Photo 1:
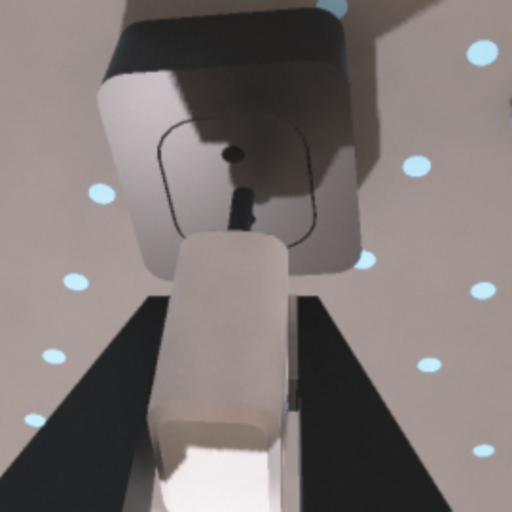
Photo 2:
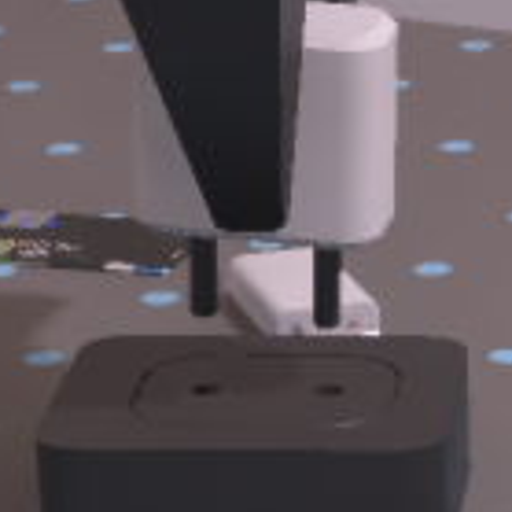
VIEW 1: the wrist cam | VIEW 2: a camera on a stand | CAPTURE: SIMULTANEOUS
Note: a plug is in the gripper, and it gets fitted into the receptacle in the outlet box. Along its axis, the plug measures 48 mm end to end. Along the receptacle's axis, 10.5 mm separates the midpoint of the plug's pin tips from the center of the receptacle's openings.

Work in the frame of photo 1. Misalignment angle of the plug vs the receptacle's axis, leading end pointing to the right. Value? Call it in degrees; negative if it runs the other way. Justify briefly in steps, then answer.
Leading end at [245, 224]
30 mm back along its center line: [229, 366]
If it were straight, that would be at [233, 361]
The difference has a component of 3.5 px to the left
At about 5.91 px/mm, that's 3.5 / 5.91 = 0.6 mm
Its back end leans asin(0.6 / 30) = 1° that way, so its leading end points to the right
Final answer: 1
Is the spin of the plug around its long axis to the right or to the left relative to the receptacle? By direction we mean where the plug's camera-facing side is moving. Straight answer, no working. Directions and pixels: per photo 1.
right
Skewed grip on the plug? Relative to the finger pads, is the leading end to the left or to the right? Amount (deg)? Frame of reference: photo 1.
right, 3°
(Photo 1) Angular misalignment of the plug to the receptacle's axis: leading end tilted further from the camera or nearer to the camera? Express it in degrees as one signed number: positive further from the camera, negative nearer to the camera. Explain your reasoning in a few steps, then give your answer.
If it were straight, the plug would be seen about 47° from end-on
It's seen about 51° from end-on
Its back end leans 51 - 47 = 4° further from the camera, so its leading end points nearer to the camera
Final answer: -4
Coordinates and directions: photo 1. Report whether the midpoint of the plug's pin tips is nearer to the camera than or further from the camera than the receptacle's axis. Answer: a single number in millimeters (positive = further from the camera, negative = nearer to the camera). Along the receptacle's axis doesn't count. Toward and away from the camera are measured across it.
-0.4
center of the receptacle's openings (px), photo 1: [239, 188]
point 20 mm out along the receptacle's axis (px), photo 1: [231, 263]
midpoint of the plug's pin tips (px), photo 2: [265, 319]
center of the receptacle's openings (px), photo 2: [267, 390]
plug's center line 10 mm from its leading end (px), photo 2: [265, 257]
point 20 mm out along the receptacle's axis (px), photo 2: [260, 264]
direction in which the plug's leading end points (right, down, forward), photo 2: [-0.04, 0.89, 0.45]
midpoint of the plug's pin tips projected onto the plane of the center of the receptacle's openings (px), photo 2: [268, 385]
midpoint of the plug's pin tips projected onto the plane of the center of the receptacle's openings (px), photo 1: [248, 187]
